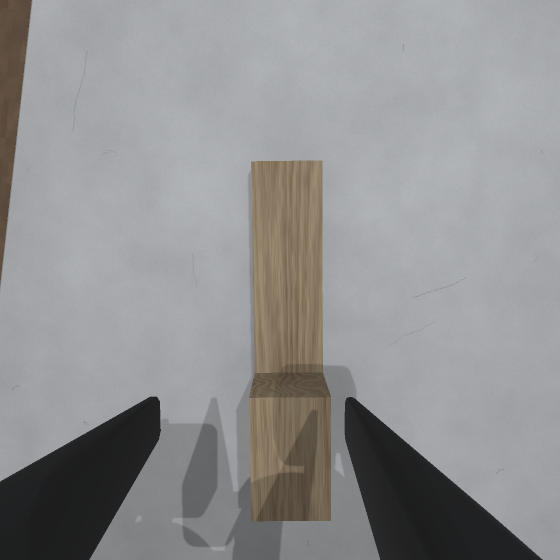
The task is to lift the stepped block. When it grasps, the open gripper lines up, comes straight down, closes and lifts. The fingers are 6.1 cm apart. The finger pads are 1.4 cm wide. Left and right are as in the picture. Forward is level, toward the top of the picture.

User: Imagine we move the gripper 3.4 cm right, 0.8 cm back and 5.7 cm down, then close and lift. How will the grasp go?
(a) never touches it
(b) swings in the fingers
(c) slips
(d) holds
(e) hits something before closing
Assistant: e
